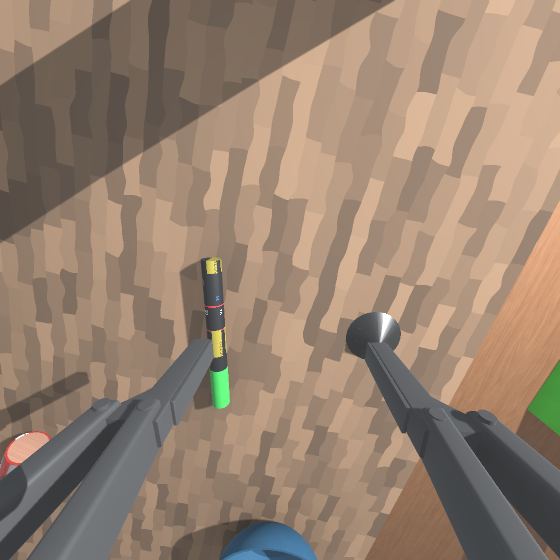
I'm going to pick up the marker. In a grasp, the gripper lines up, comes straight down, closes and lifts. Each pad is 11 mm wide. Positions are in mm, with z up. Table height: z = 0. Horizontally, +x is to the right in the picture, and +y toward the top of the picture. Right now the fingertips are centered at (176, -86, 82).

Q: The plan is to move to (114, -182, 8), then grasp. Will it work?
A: Yes.

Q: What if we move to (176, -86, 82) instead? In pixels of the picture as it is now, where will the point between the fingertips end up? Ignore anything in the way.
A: (288, 350)

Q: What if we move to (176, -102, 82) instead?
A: (288, 376)
